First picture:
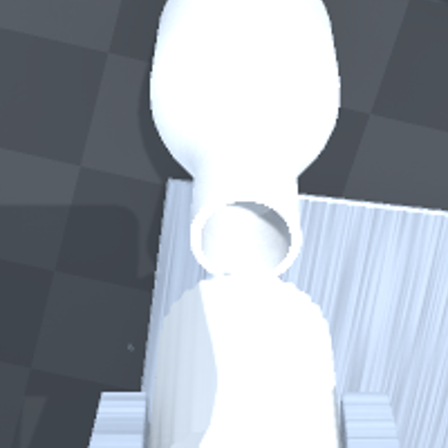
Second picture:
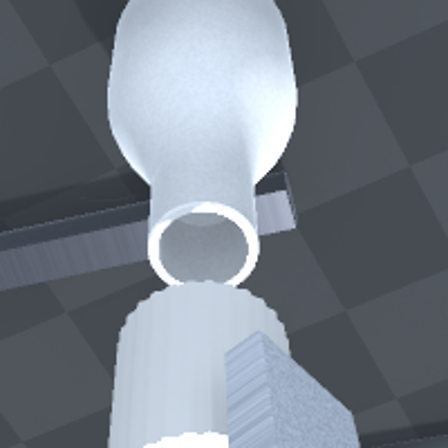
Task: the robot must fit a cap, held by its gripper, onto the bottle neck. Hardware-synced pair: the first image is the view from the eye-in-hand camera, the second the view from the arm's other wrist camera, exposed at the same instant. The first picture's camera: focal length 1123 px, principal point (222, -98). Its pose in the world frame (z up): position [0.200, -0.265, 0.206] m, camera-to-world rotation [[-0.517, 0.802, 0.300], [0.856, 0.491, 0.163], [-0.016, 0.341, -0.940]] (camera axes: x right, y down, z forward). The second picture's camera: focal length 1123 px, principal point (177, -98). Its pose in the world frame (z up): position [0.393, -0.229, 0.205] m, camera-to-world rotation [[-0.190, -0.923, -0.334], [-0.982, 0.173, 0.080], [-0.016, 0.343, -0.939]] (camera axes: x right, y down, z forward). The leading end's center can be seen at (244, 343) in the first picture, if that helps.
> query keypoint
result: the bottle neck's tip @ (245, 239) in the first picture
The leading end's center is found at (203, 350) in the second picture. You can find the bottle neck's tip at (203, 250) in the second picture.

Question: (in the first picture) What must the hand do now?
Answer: It's lined up and straight, so slide it straight on.
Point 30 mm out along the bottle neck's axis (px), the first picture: (246, 391)
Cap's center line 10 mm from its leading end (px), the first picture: (245, 401)
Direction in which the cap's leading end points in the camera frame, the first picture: [0.02, -0.34, 0.94]
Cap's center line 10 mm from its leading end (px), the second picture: (203, 409)
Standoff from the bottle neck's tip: 21 mm
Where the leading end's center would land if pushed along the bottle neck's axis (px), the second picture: (202, 248)
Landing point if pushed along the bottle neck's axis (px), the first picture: (244, 241)
